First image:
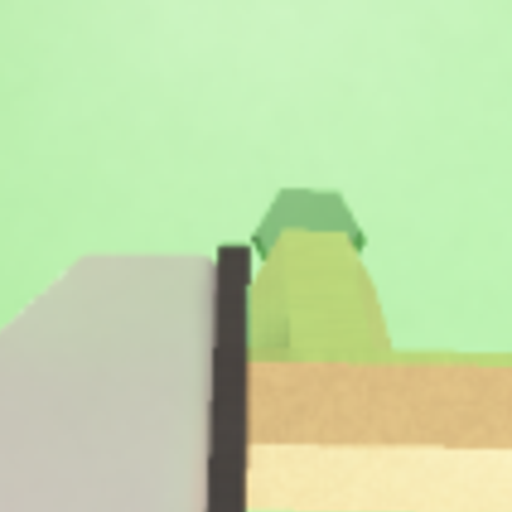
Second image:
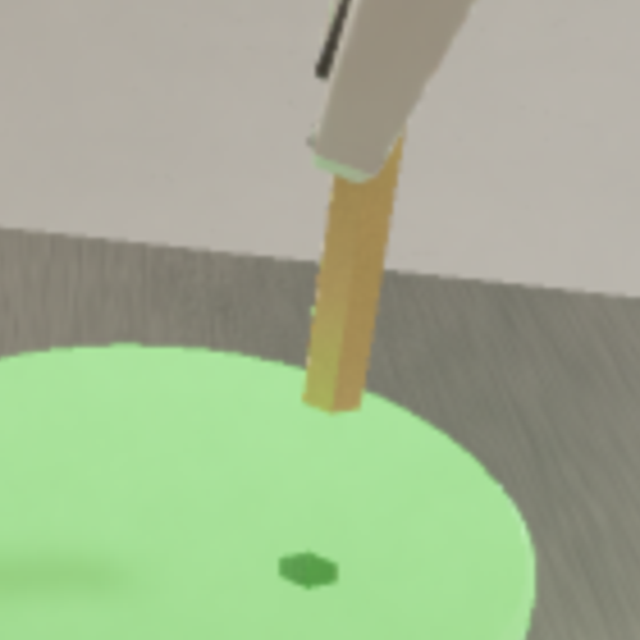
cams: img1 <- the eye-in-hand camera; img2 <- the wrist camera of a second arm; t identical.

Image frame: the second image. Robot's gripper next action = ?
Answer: It's lined up and straight, so guide it straight in.
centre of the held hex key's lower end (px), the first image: [313, 283]
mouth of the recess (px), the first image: [308, 240]
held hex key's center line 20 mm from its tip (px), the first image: [321, 347]
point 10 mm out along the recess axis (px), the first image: [312, 261]
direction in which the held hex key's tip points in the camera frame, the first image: [0.02, 0.02, 1.00]
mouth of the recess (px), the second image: [308, 569]
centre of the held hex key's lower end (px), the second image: [331, 400]
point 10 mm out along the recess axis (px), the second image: [320, 485]
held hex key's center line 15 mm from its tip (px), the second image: [353, 255]
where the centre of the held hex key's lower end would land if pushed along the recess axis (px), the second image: [307, 570]
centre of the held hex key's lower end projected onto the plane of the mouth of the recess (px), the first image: [305, 238]
